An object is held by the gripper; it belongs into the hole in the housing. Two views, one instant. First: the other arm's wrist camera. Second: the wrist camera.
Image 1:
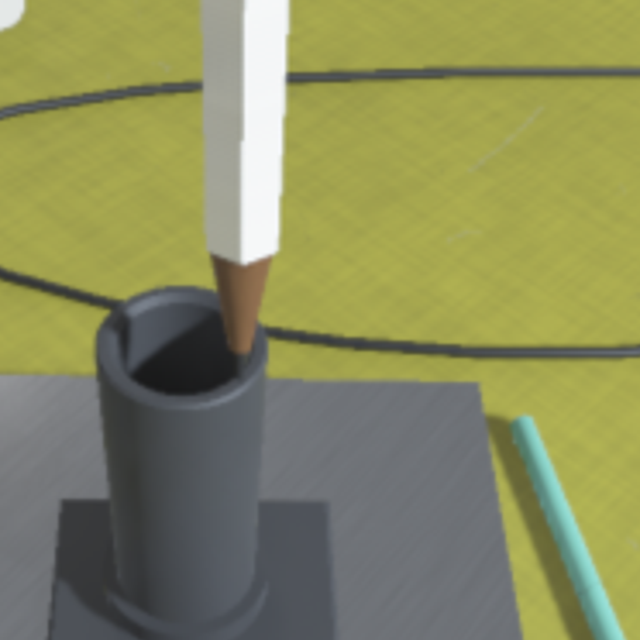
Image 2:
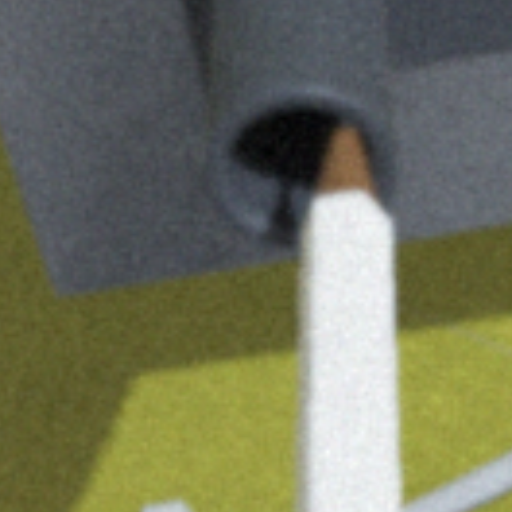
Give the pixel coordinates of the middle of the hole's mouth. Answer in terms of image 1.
(181, 342)
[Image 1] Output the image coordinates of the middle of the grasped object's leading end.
(239, 377)
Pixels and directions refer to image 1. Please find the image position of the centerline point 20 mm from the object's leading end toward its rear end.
(241, 233)
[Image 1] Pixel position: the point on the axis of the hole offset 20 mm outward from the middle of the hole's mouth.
(178, 201)
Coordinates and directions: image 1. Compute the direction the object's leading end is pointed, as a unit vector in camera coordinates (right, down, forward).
[-0.03, 0.59, 0.80]
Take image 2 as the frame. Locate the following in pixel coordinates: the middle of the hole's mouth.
(300, 172)
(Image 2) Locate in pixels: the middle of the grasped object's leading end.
(345, 112)
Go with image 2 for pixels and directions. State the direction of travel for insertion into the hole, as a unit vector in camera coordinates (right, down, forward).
[-0.04, -0.51, 0.86]
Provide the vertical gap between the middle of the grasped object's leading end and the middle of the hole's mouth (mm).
0.6 mm
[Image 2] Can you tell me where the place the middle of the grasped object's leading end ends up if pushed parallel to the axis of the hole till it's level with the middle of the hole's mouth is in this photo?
(345, 109)
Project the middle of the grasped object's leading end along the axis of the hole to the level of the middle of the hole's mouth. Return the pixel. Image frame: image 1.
(239, 381)
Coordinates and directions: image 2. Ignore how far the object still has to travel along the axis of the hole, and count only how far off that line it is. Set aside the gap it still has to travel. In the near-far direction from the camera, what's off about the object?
It's too near the camera.
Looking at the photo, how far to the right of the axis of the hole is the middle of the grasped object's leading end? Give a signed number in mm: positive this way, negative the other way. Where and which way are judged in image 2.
4.8
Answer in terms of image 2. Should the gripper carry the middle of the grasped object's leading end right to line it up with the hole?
no
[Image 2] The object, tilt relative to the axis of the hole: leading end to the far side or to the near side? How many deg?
near side, 1 deg
